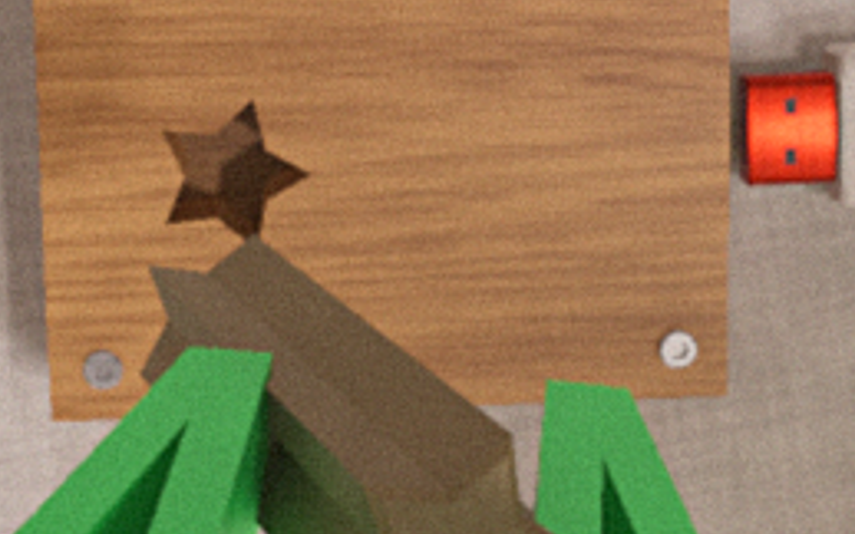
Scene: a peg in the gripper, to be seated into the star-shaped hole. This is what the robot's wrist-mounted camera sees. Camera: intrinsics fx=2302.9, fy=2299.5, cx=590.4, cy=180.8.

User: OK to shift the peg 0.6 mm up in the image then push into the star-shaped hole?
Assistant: Not yet. Tilt the peg's rear end 13 degrees left, pivoting on its tip. Roll it 6 degrees counterclockwise, as seen from its rear end. Then make that move, and guide it straight in.
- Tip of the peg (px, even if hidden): (217, 319)
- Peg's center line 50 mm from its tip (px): (413, 513)
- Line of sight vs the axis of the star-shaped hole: 9 degrees
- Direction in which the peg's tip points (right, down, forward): [-0.36, -0.16, 0.92]

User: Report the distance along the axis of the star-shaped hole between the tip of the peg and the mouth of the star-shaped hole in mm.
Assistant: Unclear from nearly end-on: probably 53 to 78 mm. A side view would help.
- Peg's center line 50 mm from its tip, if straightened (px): (196, 520)
